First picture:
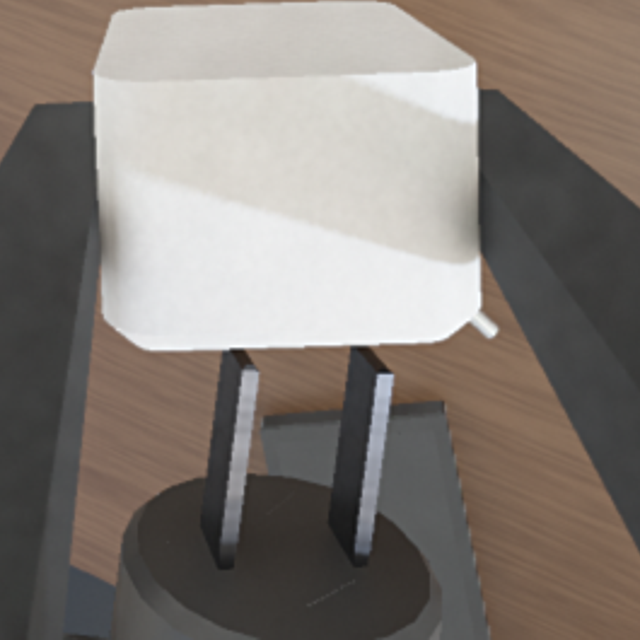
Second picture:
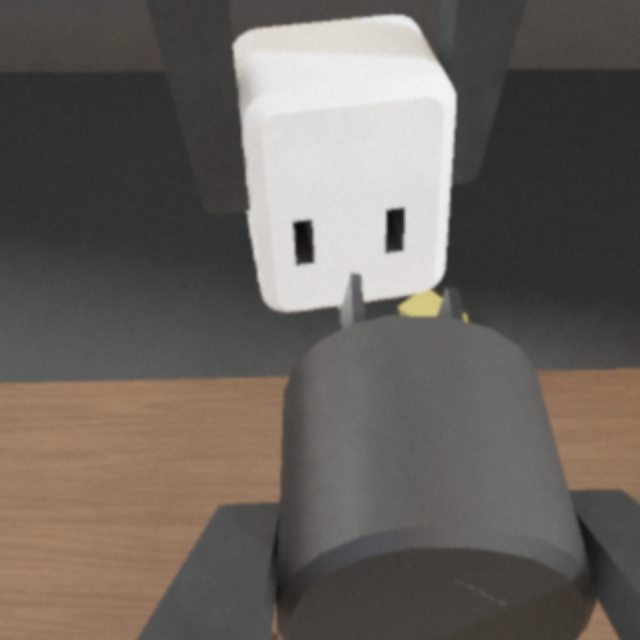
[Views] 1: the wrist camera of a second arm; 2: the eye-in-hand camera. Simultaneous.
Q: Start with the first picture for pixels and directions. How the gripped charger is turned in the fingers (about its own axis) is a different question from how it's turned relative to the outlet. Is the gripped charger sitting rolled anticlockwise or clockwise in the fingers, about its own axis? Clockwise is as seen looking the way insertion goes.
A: clockwise
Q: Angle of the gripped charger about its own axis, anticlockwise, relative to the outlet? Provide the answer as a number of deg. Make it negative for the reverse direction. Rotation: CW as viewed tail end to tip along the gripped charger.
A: -13
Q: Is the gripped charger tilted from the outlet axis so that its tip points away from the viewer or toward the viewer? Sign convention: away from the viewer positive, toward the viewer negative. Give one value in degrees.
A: 2
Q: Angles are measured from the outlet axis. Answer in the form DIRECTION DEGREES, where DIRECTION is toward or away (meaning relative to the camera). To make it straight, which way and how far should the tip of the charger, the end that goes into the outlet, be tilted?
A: toward 2
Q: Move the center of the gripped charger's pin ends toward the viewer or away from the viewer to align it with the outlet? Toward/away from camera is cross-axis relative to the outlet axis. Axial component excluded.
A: toward
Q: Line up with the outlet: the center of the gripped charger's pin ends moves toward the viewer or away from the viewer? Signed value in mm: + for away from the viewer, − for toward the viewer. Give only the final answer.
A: -2.7
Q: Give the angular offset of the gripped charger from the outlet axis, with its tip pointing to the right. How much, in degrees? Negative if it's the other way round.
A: 9
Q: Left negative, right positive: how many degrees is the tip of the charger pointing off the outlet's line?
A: 9°
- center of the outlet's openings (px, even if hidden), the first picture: (258, 245)
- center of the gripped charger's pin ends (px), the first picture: (307, 352)
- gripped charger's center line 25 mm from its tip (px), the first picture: (273, 619)
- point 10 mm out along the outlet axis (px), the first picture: (261, 355)
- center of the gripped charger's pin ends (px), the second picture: (398, 297)
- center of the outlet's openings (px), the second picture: (349, 236)
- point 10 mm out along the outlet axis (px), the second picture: (364, 282)
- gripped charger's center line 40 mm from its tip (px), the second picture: (429, 561)
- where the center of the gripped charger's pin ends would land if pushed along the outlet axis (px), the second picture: (380, 246)
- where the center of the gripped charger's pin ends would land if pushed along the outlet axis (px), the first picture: (304, 234)
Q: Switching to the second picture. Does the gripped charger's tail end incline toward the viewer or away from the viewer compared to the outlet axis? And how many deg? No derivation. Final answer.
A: toward, 4°
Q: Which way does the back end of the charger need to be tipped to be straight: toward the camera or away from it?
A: The back end needs to be tipped away from the camera.
